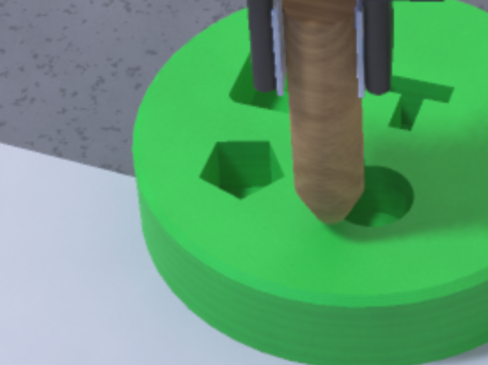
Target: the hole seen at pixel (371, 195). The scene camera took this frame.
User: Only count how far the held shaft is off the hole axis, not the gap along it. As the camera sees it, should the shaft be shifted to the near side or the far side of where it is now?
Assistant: the far side
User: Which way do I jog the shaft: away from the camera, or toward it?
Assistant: away
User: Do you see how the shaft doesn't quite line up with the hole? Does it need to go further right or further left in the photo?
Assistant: It needs to go further right.
